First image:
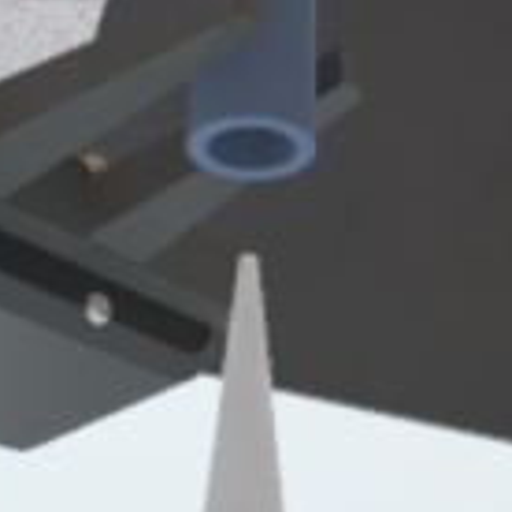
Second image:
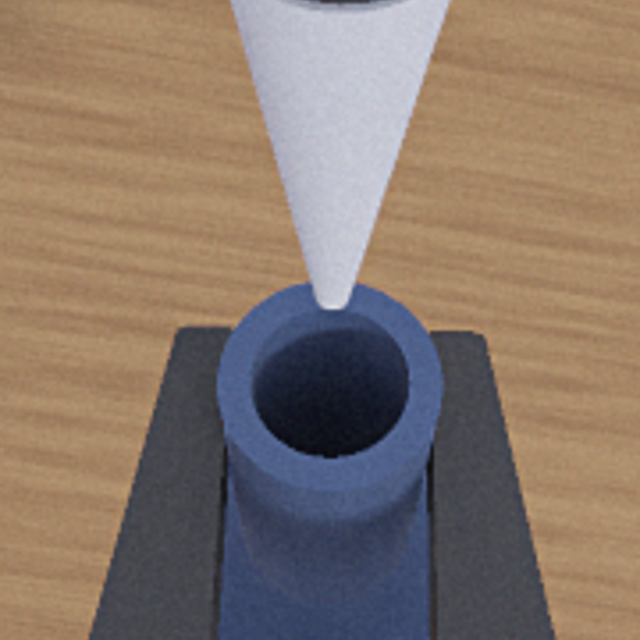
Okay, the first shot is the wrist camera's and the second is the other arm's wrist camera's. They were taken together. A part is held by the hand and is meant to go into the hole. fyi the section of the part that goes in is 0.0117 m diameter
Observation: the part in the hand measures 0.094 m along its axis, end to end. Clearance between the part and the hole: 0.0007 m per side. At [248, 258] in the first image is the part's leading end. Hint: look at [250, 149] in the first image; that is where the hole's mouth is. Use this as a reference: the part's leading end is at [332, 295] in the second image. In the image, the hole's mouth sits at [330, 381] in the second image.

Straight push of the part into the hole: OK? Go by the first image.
Yes. It's lined up and straight, so slide it straight in.
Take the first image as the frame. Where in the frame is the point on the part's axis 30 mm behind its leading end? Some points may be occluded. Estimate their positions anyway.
[244, 474]
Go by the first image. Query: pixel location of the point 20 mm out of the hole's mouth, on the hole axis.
[248, 278]
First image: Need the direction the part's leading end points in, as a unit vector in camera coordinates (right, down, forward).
[0.06, -0.86, 0.50]
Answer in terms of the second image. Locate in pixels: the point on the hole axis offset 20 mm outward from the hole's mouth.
[332, 276]
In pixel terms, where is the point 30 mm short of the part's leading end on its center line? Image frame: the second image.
[338, 50]
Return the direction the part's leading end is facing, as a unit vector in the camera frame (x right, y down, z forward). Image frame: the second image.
[-0.04, 0.44, 0.90]
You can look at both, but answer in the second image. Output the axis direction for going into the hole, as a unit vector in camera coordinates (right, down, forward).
[-0.04, 0.44, 0.90]
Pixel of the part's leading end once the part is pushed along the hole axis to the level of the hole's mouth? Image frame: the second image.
[330, 381]
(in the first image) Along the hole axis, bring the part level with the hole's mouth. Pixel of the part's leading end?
[250, 149]
